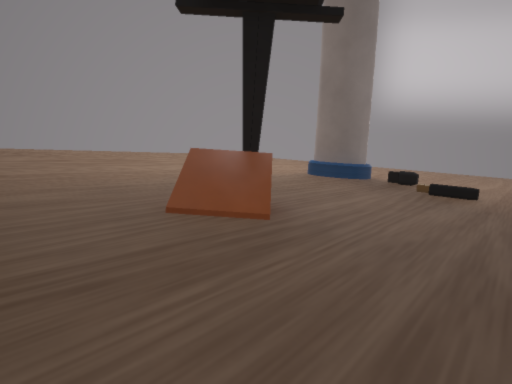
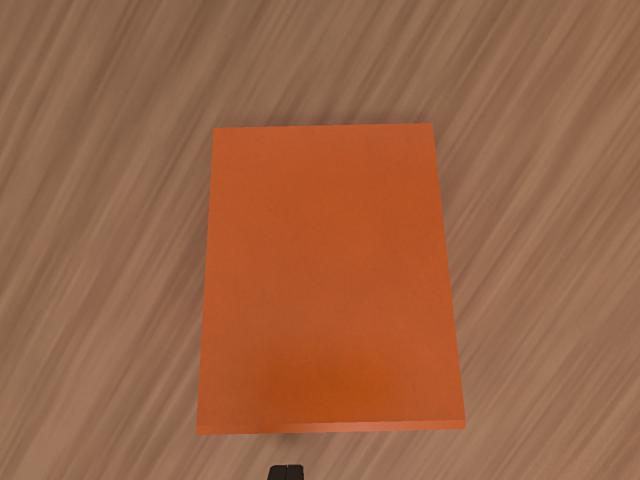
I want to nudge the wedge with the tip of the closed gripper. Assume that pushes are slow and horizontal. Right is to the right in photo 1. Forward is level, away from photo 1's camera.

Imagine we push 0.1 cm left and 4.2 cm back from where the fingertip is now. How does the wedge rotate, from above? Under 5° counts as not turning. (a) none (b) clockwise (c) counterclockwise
b
